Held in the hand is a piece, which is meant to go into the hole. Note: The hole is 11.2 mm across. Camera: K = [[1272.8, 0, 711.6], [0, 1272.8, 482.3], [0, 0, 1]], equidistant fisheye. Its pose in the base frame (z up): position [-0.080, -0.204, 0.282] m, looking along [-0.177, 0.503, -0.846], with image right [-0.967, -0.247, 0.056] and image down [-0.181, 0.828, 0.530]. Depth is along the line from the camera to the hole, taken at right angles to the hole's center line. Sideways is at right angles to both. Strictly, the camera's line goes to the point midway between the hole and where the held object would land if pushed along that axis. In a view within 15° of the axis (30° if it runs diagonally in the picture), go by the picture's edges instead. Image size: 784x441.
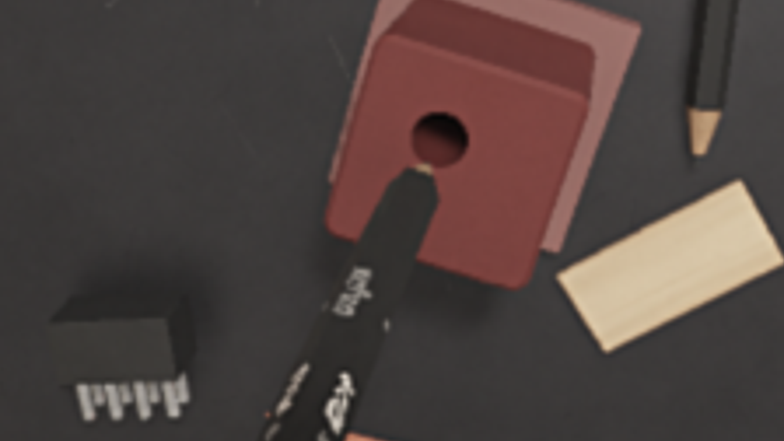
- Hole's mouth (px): (439, 139)
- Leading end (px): (426, 165)
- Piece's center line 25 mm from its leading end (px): (403, 213)
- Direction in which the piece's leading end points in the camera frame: [-0.06, -0.53, 0.84]
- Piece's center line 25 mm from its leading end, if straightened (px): (403, 213)
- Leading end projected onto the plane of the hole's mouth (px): (439, 139)

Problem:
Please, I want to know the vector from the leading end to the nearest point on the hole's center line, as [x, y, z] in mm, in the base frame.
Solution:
[0.0, 0.1, 0.0]

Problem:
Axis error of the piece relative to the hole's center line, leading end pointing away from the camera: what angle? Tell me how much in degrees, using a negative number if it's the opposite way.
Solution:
0

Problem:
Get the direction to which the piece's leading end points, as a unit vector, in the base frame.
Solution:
[0.00, 0.00, -1.00]

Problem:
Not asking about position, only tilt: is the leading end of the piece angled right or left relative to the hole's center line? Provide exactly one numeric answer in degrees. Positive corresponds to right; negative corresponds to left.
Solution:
0

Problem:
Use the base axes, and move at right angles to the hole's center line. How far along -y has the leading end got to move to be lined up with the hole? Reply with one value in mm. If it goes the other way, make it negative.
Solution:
-0.1

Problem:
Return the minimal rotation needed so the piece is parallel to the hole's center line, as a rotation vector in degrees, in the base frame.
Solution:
[0, 0, 0]
